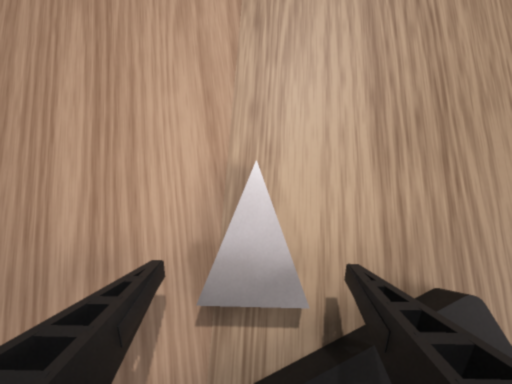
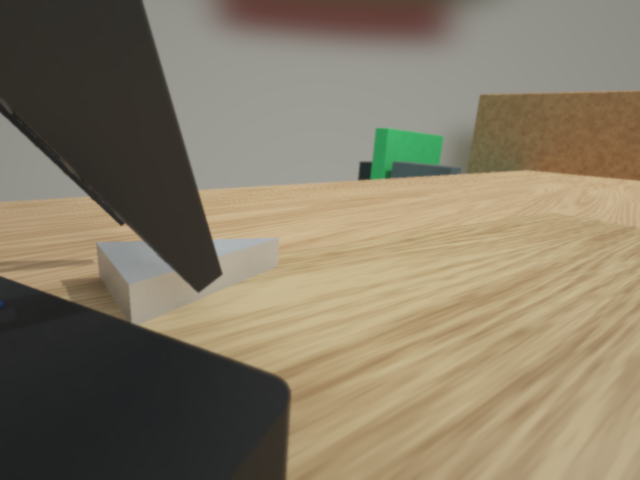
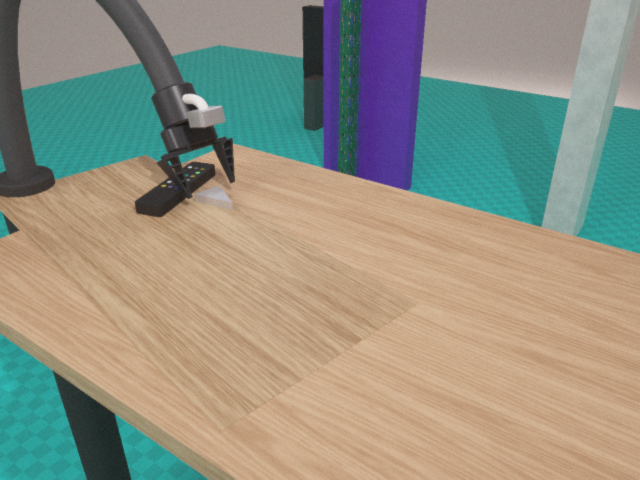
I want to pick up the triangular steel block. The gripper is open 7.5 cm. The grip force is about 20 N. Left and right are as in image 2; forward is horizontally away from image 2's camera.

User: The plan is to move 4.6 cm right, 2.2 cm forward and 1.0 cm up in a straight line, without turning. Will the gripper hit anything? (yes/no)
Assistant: no
